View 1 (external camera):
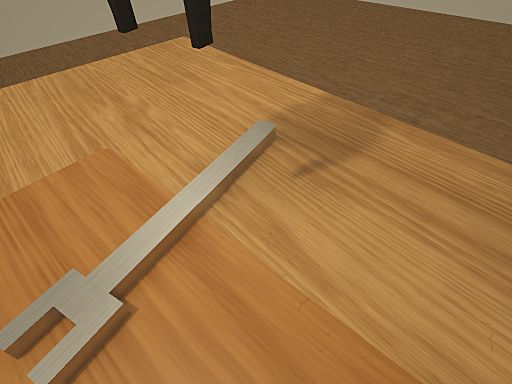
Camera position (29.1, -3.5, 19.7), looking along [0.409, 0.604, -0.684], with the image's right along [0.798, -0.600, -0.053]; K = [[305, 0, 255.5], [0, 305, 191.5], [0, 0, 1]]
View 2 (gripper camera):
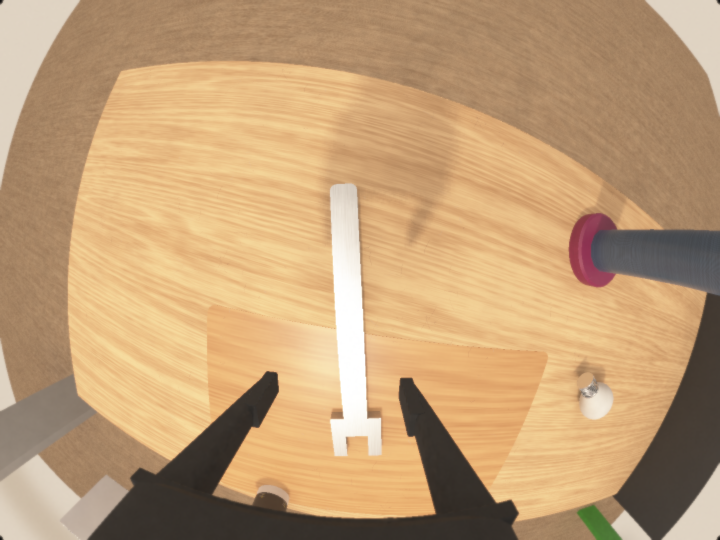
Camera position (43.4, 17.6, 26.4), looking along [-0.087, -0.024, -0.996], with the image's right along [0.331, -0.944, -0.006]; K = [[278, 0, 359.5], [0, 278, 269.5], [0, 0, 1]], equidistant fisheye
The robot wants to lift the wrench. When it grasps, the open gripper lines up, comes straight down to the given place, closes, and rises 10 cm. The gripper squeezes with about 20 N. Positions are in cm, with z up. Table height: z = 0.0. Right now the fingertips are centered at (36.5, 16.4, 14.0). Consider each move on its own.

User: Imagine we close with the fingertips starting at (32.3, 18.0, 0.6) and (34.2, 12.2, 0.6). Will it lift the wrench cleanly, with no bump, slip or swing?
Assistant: Yes.

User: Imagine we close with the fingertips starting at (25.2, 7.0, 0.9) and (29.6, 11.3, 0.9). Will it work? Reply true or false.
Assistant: false

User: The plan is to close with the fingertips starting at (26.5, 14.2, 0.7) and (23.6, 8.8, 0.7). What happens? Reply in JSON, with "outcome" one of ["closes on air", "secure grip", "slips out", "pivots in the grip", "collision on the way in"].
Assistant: {"outcome": "collision on the way in"}

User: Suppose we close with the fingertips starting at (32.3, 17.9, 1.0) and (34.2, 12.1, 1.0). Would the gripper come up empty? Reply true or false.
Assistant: false

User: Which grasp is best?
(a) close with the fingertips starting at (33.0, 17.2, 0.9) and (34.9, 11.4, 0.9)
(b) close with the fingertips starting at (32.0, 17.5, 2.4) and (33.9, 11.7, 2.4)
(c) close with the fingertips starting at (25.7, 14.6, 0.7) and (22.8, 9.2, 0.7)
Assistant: (a)
